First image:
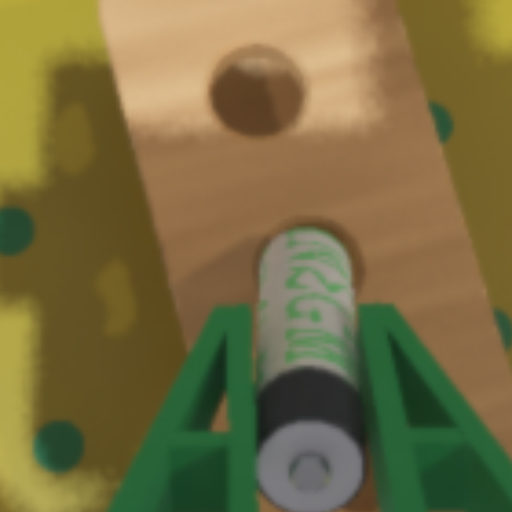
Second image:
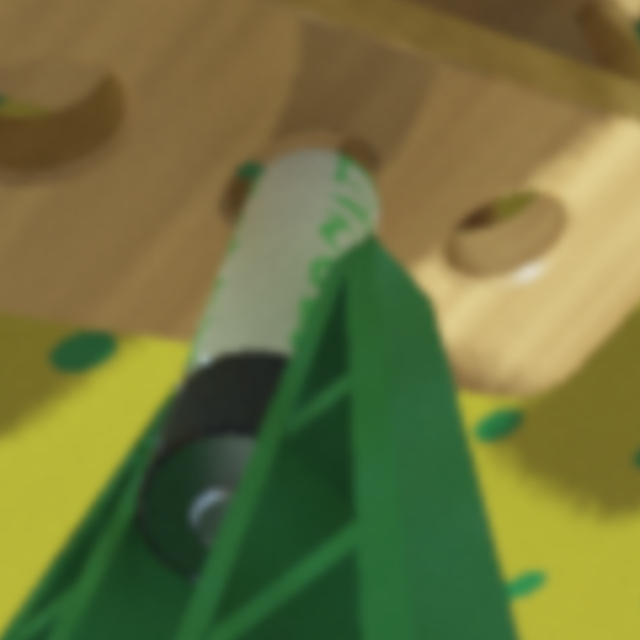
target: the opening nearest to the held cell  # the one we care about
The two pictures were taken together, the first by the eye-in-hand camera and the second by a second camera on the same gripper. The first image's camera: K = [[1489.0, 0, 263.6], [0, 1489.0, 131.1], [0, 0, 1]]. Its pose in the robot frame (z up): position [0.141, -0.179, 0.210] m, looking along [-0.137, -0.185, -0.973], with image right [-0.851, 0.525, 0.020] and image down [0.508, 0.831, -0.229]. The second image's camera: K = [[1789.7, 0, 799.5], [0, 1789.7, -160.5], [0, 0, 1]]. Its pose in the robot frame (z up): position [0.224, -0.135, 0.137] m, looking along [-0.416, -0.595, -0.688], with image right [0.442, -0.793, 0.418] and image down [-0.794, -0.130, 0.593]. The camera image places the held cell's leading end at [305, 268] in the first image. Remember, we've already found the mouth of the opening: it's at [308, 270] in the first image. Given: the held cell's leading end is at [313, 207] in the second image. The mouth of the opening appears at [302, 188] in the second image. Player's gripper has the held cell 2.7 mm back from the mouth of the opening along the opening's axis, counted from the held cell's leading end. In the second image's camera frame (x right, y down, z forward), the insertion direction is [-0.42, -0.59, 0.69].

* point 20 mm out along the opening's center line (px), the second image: [361, 380]
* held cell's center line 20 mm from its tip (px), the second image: [281, 319]
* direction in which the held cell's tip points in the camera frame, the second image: [-0.15, -0.20, 0.97]
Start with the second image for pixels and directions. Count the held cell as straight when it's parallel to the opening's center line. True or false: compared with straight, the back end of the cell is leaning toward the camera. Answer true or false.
true
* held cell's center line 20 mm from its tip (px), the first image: [306, 346]
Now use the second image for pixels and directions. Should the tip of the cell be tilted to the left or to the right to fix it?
The tip should be tilted to the left.
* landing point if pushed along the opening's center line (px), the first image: [304, 271]
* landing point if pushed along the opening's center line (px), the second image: [306, 183]
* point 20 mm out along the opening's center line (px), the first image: [318, 244]
